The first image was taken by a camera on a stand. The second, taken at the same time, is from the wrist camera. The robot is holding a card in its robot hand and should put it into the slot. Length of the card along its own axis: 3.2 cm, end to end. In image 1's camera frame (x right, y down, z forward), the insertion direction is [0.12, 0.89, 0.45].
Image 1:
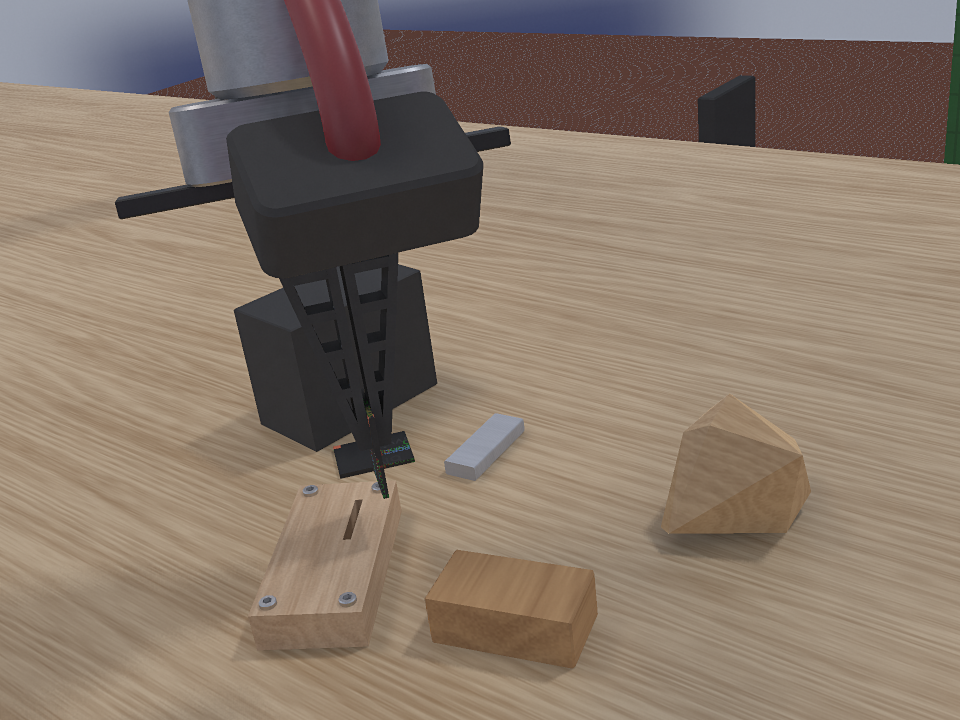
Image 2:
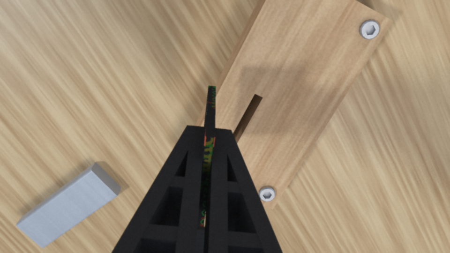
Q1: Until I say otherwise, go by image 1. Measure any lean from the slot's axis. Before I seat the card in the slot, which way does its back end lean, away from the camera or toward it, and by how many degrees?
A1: Away from the camera, by 2 degrees.
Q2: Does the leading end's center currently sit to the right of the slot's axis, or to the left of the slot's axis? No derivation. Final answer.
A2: right
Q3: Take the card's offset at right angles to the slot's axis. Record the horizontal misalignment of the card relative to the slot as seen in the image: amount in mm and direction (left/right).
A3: 12.3 mm right
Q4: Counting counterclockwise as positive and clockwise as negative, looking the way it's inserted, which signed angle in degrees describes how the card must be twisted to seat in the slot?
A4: -19°
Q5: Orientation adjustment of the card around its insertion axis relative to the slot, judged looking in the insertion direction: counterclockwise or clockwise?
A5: clockwise
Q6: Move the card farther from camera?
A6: Yes
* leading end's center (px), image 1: (380, 482)
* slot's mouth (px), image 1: (353, 519)
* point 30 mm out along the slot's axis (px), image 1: (338, 449)
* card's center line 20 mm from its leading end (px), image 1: (371, 433)
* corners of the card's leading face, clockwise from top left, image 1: (372, 467), (377, 465), (389, 497), (383, 499)
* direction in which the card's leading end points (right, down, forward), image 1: [0.12, 0.90, 0.42]
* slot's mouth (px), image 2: (241, 127)
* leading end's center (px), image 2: (207, 124)
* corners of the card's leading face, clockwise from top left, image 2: (208, 85), (215, 86), (206, 160), (200, 159)
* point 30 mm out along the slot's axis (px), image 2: (247, 170)
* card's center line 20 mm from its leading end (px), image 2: (205, 158)
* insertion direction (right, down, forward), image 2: [-0.02, -0.39, 0.92]
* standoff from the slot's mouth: 17.1 mm
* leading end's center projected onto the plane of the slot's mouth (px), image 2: (208, 104)
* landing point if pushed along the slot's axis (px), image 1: (388, 521)
